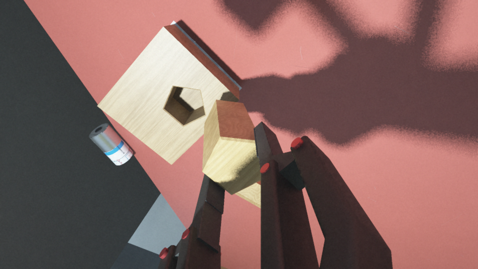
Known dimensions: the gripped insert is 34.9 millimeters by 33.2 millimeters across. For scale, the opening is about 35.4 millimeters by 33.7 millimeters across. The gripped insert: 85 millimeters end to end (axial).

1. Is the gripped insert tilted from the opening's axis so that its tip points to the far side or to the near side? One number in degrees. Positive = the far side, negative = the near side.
6
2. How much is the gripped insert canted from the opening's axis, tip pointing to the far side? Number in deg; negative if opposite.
6
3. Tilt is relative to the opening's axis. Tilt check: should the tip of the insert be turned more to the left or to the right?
right
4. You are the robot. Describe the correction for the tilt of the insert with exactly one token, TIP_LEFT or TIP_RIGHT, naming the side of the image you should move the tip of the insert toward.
TIP_RIGHT
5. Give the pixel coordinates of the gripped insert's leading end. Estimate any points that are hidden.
(226, 118)
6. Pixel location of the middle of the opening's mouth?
(185, 105)
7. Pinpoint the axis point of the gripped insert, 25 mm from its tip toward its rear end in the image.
(229, 128)
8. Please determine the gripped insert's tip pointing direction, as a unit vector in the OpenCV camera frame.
[-0.10, -0.34, 0.93]
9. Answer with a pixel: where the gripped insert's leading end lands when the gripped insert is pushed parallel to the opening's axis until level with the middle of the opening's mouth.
(227, 112)
